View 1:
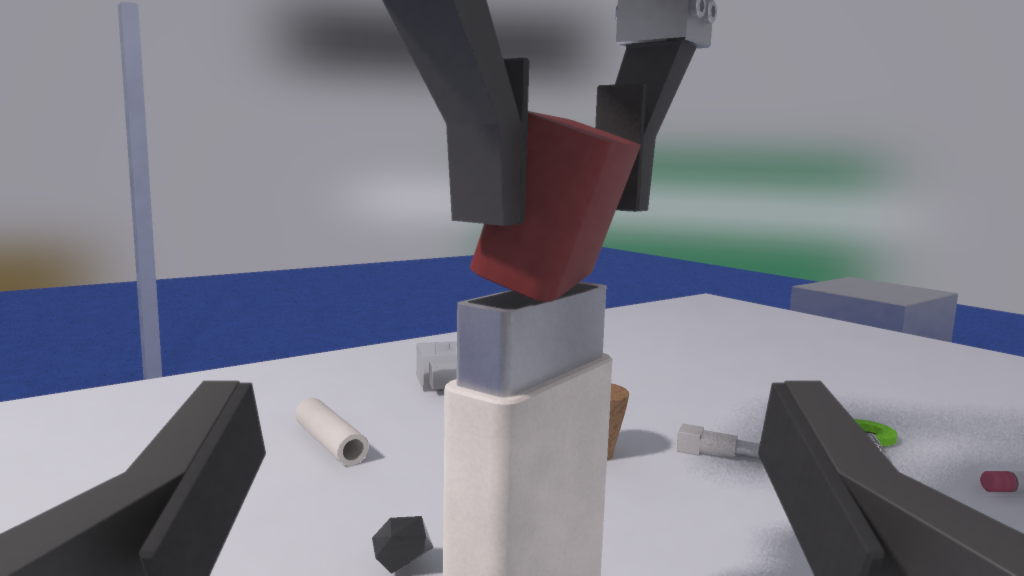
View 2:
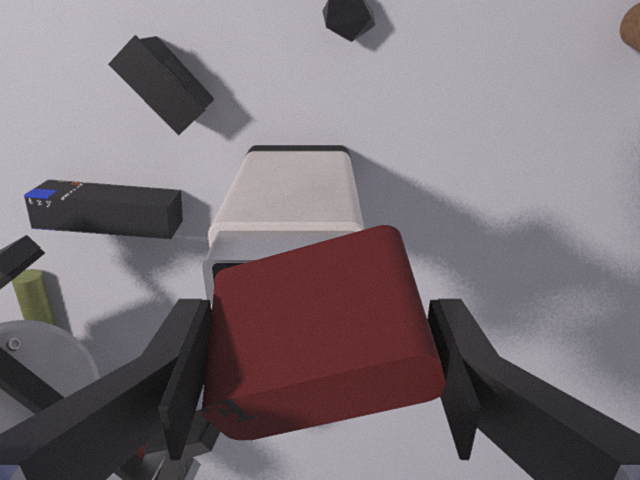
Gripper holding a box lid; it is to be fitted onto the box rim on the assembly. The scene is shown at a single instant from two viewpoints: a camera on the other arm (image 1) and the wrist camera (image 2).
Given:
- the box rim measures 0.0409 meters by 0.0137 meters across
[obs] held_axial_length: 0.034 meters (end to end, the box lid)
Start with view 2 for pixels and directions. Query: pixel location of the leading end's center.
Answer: (312, 272)
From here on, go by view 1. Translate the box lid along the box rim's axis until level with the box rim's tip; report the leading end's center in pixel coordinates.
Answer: (536, 286)
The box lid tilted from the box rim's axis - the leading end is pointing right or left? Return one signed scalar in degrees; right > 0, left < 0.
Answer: -17
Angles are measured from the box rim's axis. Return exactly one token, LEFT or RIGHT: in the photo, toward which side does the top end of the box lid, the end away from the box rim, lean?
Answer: RIGHT
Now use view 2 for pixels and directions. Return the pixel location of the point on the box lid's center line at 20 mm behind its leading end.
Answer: (319, 341)
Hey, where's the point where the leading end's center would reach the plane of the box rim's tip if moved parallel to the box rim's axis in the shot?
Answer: (312, 264)
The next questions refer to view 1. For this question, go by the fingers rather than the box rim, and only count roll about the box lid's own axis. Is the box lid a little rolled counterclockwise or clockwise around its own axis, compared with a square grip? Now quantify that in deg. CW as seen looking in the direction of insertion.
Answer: 17° counterclockwise
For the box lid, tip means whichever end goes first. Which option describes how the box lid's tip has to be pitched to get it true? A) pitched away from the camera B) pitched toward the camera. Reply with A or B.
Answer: B
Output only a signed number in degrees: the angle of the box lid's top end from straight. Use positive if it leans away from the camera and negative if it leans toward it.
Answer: -6
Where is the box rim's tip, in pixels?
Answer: (537, 293)
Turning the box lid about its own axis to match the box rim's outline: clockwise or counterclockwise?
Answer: clockwise
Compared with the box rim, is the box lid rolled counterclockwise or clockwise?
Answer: counterclockwise
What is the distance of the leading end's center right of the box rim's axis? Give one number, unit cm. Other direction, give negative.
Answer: -0.03
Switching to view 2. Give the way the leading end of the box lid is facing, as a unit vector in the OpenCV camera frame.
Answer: [-0.09, -0.70, 0.71]
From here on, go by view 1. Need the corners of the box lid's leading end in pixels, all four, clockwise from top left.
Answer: (462, 269), (528, 243), (595, 270), (548, 306)
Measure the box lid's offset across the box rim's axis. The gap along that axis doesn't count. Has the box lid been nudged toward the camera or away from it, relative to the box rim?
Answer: Away from it
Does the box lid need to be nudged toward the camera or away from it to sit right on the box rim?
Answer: Toward it
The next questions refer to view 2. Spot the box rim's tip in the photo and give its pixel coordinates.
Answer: (283, 282)
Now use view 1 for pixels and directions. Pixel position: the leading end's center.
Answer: (536, 270)
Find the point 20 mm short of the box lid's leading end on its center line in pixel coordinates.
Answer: (566, 188)
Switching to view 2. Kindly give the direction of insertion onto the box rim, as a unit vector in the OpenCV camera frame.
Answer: [0.00, -0.46, 0.89]
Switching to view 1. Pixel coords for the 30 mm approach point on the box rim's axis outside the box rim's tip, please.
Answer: (542, 154)
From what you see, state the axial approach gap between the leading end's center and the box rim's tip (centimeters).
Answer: 0.37
